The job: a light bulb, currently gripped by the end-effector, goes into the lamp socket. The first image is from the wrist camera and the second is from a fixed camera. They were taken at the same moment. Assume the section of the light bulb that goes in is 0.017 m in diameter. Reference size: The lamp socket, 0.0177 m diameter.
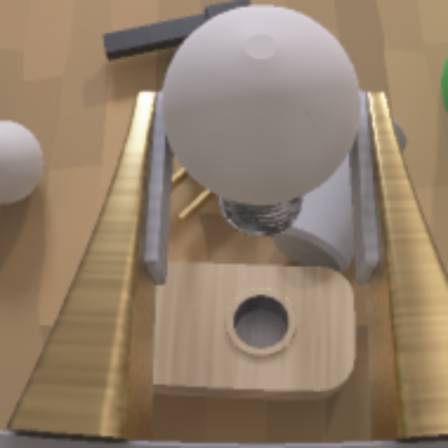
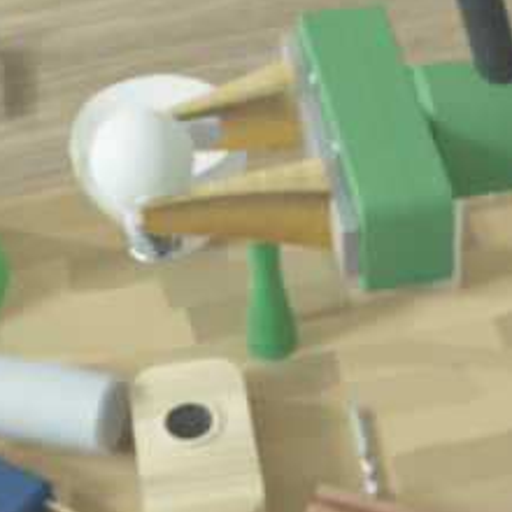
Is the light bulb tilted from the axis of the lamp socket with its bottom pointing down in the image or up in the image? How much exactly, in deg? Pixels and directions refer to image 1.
0°
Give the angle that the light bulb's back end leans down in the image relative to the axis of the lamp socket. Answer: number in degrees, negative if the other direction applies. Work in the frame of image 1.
0
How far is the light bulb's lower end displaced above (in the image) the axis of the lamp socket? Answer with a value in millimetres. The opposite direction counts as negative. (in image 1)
+2.2
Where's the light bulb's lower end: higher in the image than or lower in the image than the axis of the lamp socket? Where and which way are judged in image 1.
higher
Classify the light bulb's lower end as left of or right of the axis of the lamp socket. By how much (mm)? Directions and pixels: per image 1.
right, 0.1 mm
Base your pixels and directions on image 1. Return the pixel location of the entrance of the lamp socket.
[261, 321]
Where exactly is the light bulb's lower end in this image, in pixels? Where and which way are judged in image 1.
[261, 200]
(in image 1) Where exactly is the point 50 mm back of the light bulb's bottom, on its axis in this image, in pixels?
[261, 53]
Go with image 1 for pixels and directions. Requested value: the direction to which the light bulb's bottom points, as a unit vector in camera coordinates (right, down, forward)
[0.00, 0.48, 0.88]
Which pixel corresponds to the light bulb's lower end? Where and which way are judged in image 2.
[155, 244]
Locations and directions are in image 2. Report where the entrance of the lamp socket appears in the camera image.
[188, 421]
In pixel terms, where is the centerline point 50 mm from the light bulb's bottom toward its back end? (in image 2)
[138, 123]
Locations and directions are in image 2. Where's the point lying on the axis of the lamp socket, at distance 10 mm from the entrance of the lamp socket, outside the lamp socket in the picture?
[186, 403]
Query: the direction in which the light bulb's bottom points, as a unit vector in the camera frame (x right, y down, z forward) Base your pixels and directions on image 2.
[-0.04, 0.66, 0.75]
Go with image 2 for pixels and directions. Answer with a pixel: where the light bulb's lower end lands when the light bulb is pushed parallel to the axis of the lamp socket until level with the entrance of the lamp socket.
[182, 422]
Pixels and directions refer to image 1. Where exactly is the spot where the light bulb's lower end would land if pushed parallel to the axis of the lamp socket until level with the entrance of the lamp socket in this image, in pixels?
[261, 315]
